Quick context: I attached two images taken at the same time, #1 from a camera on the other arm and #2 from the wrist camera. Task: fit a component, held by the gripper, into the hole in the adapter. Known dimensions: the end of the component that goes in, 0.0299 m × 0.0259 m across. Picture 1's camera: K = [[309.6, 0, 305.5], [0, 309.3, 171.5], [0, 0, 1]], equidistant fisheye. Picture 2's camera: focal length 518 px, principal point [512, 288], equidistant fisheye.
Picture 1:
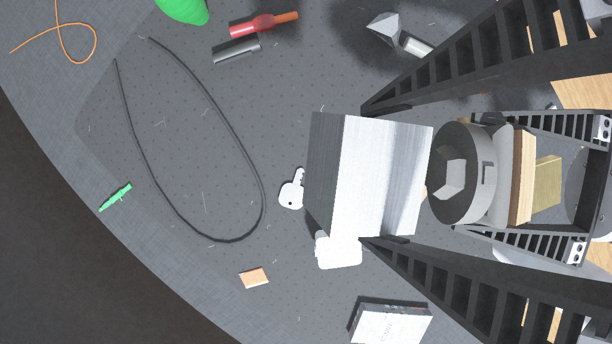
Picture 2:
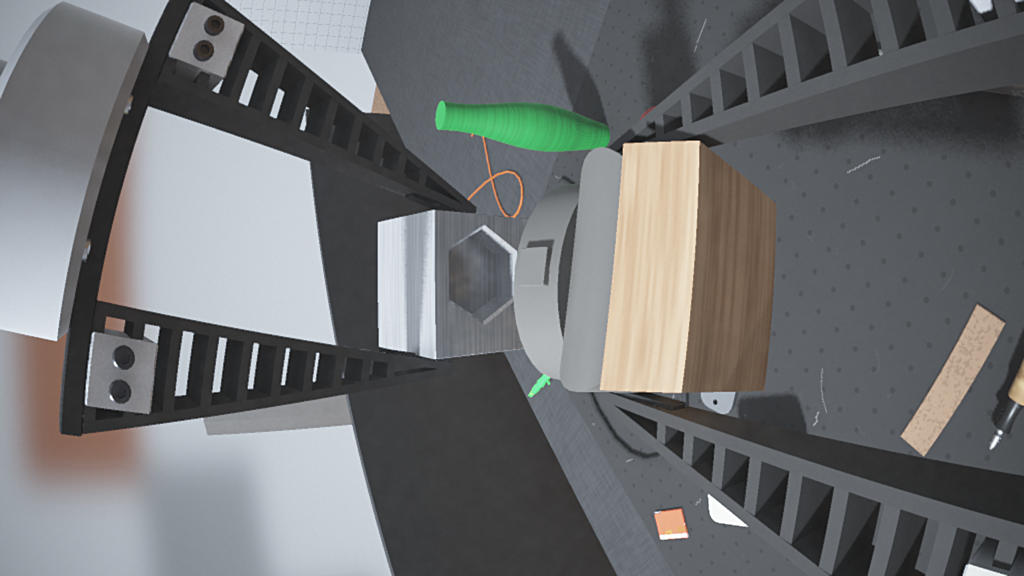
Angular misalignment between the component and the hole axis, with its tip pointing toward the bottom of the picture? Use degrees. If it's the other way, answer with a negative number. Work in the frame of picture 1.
0.0

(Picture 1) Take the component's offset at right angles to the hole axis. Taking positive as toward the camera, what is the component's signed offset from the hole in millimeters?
-4.2 mm

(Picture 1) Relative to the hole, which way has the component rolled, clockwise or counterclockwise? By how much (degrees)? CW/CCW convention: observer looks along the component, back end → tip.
9.8° clockwise

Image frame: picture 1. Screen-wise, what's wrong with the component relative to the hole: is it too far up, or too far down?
It's too far down on the screen.

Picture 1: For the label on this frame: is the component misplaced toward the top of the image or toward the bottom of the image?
Bottom
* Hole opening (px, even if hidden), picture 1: [401, 166]
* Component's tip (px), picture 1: [434, 171]
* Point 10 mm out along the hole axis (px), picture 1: [417, 167]
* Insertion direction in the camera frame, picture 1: [-0.96, -0.05, -0.27]
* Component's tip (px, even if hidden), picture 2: [542, 281]
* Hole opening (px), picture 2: [484, 274]
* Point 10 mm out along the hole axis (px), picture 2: [503, 274]
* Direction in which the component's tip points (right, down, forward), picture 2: [-0.65, -0.01, 0.76]
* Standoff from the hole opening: 24.2 mm
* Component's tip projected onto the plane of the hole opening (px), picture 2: [493, 281]
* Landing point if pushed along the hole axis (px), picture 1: [396, 169]
